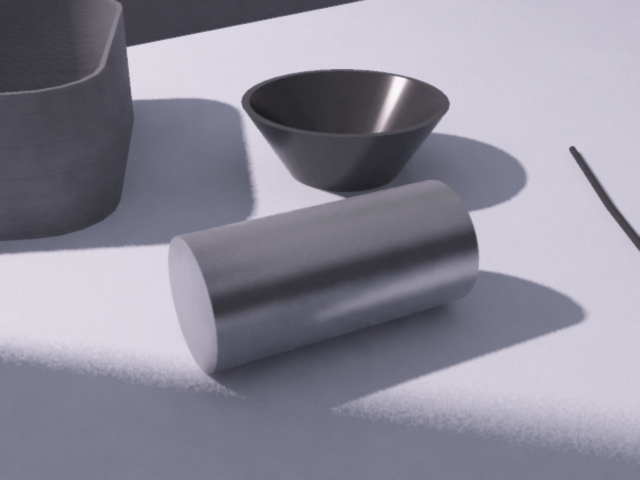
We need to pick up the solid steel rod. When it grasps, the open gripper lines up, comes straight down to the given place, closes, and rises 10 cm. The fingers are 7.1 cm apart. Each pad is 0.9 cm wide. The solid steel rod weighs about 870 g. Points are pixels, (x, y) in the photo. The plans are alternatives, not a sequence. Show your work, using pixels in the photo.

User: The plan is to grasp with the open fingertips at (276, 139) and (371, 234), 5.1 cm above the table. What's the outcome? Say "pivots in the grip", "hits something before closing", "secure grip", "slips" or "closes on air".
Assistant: Way in: clear.
Between the pads: nothing. They close 1.0 cm short of it.
Answer: closes on air

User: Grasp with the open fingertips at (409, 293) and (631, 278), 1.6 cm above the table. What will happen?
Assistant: Way in: a finger hits the solid steel rod at (378, 227).
Answer: A finger hits the solid steel rod on the way in.
